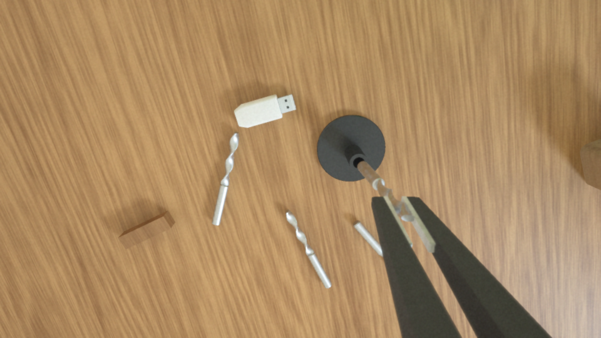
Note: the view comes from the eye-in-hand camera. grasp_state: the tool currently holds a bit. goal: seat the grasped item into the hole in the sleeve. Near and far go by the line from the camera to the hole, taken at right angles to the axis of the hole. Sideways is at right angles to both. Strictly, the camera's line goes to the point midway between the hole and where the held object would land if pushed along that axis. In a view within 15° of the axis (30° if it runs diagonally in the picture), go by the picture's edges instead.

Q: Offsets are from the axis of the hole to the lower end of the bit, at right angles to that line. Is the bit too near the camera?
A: Yes
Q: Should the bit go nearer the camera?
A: No
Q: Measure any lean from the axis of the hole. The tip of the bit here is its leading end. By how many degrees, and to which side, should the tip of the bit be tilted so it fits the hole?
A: 4° to the right
